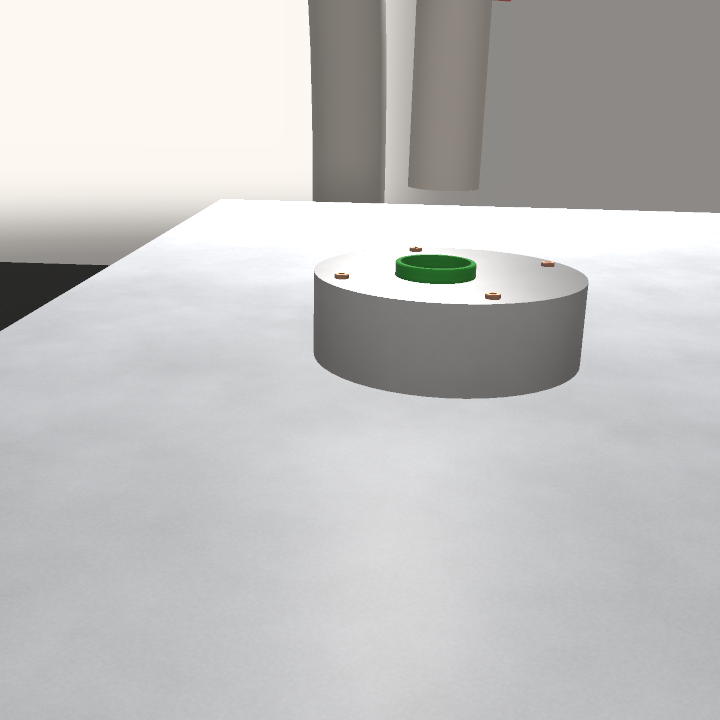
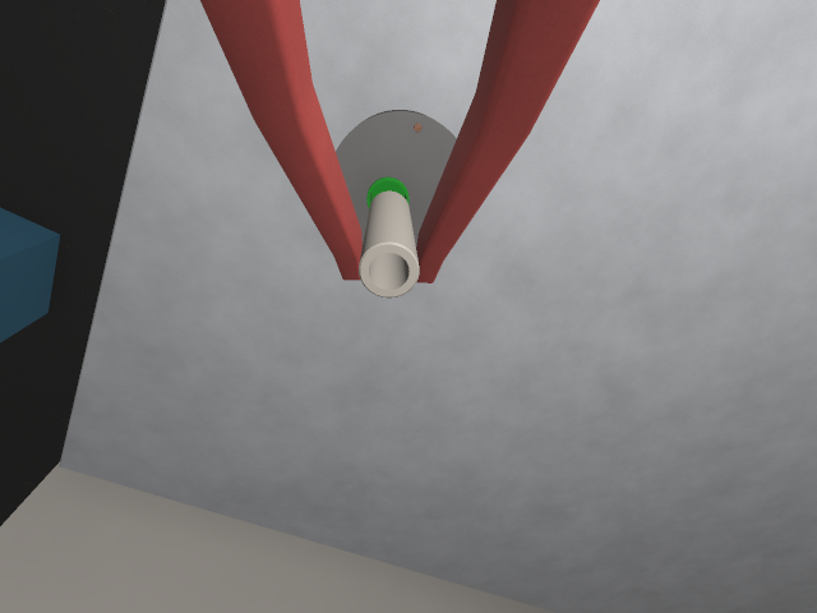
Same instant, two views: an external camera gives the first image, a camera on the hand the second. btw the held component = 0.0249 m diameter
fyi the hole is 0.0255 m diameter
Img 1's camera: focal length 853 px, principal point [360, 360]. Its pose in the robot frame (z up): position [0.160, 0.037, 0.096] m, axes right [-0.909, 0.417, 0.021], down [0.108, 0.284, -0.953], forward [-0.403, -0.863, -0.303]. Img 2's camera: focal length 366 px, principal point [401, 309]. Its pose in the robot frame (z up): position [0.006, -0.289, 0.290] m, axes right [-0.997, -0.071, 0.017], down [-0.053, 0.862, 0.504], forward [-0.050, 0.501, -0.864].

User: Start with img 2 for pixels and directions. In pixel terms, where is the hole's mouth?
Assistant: [388, 200]
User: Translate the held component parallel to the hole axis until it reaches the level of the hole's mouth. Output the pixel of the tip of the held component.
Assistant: [390, 201]
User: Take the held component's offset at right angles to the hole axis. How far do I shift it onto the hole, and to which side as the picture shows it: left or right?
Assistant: 1.4 mm to the left
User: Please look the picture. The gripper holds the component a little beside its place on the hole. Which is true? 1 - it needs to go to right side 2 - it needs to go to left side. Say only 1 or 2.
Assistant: 2
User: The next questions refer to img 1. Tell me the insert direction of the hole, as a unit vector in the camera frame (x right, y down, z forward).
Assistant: [-0.02, 0.95, 0.30]
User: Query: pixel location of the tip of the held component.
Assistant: [443, 187]
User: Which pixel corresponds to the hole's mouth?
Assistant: [435, 261]
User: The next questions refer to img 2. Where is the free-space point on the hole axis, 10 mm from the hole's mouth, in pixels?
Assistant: [387, 204]
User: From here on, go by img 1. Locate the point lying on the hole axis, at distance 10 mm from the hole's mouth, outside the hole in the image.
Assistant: [437, 233]
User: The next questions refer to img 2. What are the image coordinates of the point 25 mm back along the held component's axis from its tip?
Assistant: [389, 223]
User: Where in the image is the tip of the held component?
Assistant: [389, 211]
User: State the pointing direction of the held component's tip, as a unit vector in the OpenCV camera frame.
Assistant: [-0.03, -0.50, 0.86]
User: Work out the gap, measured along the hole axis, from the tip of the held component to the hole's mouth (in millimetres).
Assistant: 26.4 mm
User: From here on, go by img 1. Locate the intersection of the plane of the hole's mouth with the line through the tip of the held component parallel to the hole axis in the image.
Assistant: [439, 261]
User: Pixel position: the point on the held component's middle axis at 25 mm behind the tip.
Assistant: [447, 113]
